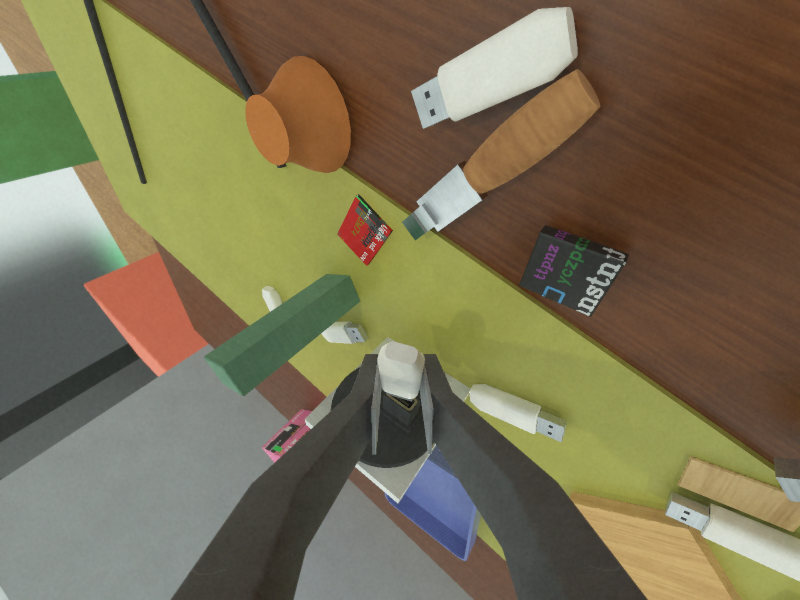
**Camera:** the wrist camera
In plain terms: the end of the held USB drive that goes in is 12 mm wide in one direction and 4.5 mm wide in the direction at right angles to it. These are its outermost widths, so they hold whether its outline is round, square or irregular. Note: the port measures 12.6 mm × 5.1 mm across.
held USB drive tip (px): [400, 393]
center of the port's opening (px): [401, 397]
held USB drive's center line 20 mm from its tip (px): [400, 379]
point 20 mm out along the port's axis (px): [405, 375]
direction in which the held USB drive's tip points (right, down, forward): [0.00, 0.52, 0.86]
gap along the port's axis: 1.44 cm
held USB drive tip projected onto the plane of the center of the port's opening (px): [398, 408]
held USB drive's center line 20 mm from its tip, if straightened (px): [404, 367]

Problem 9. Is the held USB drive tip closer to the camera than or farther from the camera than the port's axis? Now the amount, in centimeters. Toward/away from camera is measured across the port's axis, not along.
0.60 cm closer

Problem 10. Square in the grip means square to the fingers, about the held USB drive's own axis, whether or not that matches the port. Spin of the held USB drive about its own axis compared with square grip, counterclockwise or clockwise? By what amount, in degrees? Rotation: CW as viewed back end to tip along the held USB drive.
17° clockwise

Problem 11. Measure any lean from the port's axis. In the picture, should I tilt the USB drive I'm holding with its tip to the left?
Yes

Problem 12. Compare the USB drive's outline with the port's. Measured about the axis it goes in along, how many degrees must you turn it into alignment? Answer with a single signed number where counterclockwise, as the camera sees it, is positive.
-20 degrees

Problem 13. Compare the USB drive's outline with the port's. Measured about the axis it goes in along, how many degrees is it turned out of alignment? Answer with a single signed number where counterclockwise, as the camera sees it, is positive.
+20 degrees

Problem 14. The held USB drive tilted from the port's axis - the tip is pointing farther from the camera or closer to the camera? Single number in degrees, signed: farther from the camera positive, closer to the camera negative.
15

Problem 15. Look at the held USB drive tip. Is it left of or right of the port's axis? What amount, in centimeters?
0.09 cm left

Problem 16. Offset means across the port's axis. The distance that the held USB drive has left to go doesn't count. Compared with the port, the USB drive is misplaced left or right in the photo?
Left
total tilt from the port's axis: 15°
